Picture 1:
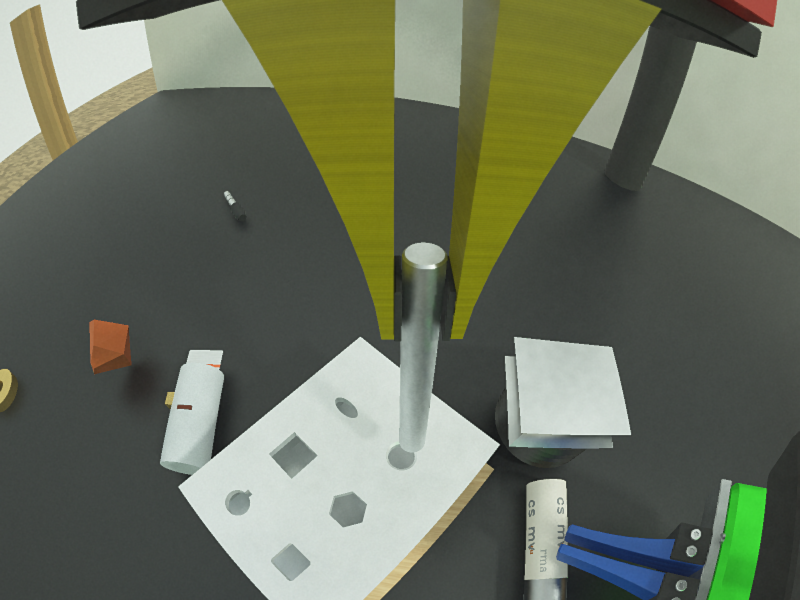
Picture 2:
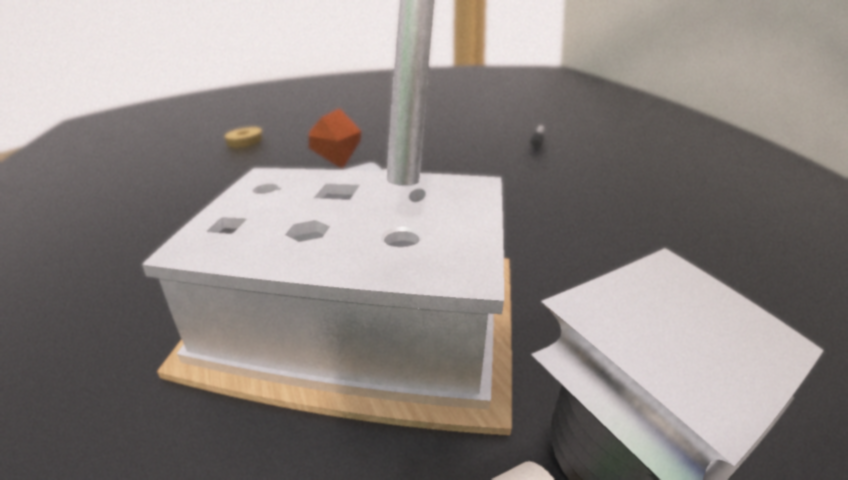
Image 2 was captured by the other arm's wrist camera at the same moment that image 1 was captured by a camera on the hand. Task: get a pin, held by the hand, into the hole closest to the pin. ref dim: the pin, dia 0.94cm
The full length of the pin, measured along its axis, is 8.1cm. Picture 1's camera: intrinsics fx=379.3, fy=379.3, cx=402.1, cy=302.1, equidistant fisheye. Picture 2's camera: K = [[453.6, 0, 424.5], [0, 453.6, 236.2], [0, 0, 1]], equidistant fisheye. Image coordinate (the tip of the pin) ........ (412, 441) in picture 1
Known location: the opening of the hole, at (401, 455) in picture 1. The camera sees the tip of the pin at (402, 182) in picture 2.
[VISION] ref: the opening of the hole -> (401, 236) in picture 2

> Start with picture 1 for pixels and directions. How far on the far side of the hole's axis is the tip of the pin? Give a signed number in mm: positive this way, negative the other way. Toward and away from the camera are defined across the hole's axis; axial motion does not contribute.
0
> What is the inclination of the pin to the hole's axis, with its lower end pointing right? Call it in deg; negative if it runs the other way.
4
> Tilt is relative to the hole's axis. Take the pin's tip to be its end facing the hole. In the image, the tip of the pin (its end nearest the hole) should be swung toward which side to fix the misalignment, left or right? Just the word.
left
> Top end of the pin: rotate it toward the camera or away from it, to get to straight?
Toward
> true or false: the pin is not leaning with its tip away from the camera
true
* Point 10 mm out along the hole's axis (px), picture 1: (403, 448)
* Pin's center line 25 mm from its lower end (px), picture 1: (414, 405)
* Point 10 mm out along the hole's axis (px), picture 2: (400, 207)
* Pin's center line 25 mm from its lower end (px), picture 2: (409, 94)
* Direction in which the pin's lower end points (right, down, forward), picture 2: [-0.08, 0.92, 0.38]
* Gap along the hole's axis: 19 mm
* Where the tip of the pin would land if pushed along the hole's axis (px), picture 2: (404, 240)
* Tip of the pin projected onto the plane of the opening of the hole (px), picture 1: (407, 457)
